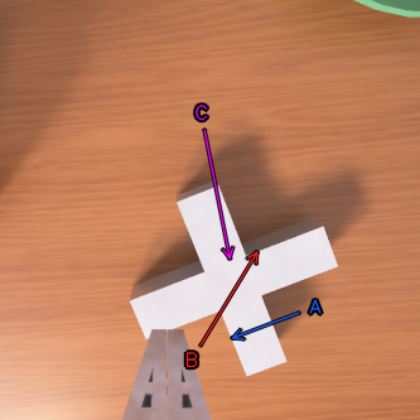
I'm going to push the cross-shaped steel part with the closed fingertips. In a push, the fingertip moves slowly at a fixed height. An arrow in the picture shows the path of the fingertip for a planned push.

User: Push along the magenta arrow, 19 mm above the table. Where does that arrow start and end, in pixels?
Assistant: From (204, 129) to (229, 258)

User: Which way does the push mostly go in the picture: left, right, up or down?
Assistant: down

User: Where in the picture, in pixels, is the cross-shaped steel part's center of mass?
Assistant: (230, 276)

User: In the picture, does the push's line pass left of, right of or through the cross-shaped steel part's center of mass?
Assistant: Through it

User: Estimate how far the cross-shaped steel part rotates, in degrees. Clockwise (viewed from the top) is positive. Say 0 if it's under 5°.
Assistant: 0
